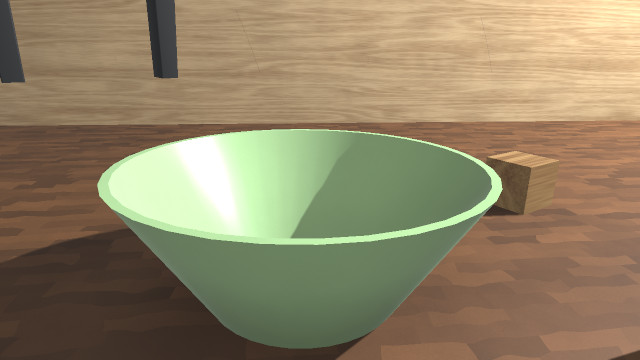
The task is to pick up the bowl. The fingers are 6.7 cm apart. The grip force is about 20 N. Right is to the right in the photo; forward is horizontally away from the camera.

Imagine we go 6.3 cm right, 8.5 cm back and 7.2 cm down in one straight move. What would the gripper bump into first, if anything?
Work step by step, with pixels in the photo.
Path of the gripper's tip: [96, 79] to [168, 269]
Height above the table: 9.0 cm to 1.9 cm
After 5.3 cm, a finger hits the bowl at [205, 136].
Answer: The bowl
